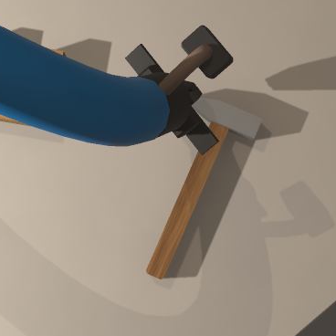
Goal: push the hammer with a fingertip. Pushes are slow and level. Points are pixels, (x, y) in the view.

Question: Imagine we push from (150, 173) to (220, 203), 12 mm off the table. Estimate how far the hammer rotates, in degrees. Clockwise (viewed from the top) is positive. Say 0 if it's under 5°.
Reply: -33
